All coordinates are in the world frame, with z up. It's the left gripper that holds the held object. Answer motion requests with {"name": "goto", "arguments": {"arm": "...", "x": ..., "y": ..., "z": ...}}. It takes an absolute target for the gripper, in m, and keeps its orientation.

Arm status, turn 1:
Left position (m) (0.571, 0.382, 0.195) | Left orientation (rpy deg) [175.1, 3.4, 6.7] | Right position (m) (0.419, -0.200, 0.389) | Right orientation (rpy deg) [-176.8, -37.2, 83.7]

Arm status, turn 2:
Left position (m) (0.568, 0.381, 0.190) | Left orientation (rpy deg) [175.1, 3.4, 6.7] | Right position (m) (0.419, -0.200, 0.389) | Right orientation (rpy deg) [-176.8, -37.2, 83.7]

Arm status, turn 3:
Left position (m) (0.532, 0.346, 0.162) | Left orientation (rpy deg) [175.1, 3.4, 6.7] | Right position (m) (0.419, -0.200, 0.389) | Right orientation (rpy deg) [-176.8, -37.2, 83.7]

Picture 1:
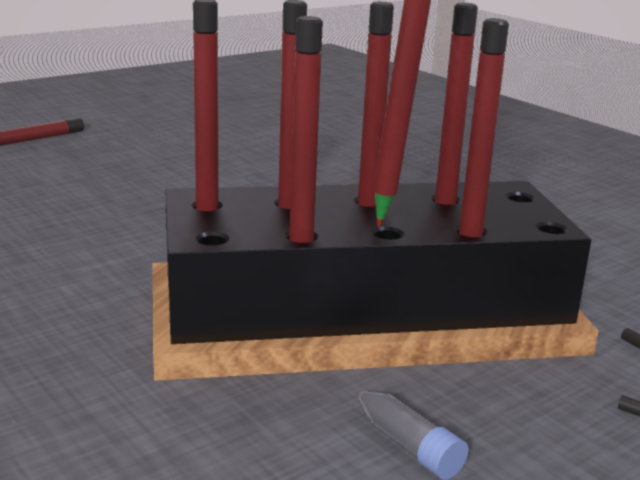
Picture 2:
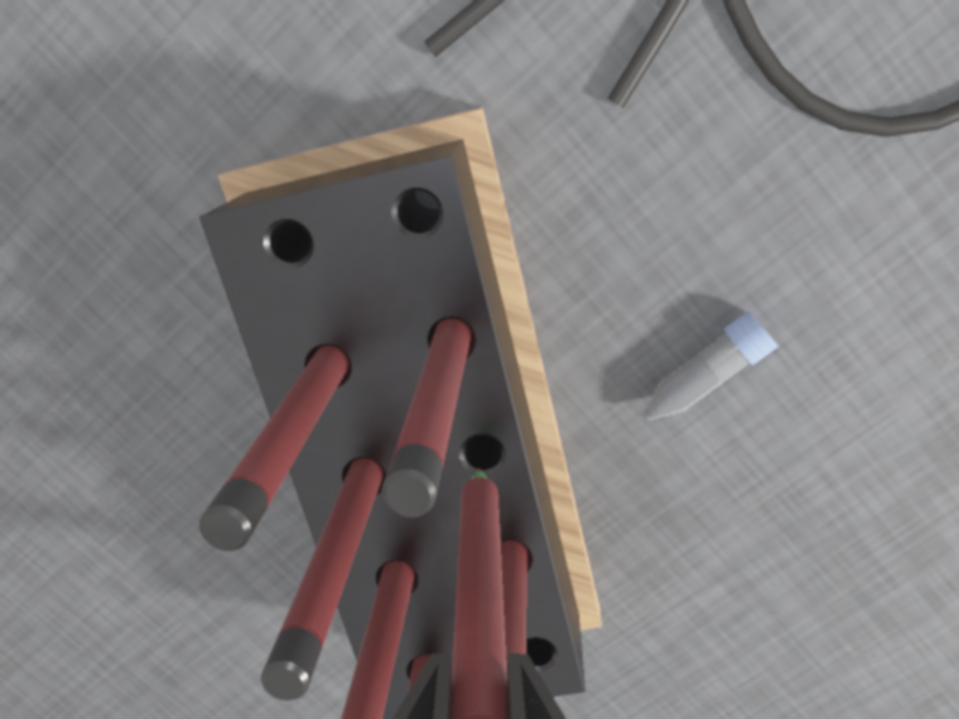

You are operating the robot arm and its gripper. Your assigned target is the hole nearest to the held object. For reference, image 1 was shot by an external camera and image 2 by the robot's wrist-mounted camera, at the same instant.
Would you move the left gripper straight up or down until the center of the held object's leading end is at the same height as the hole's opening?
{"name": "goto", "arguments": {"arm": "left", "x": 0.532, "y": 0.346, "z": 0.159}}
